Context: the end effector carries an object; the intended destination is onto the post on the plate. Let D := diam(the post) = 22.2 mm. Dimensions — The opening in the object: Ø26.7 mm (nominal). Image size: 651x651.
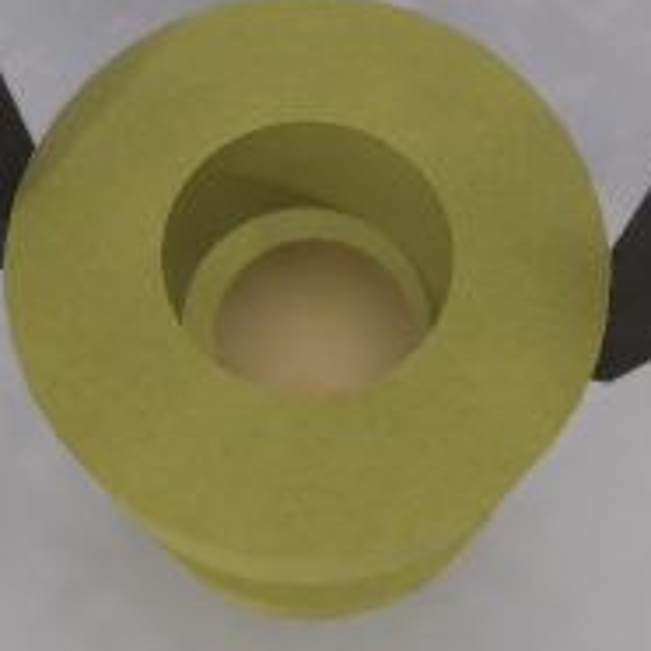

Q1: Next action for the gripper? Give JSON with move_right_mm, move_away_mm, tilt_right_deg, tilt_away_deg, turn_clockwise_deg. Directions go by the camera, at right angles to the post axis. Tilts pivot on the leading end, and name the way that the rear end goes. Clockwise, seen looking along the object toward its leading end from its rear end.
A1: {"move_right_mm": 0.9, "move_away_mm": -0.1, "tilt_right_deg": -1, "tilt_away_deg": 0, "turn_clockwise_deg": 0}
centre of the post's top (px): (314, 331)
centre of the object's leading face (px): (306, 322)
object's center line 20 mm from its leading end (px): (307, 255)
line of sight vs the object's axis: 18 degrees
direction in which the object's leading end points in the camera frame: [-0.01, 0.34, 0.94]
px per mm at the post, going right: 9.1
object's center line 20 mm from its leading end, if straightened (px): (305, 255)
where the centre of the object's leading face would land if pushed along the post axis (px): (306, 331)
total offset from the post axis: 0.9 mm
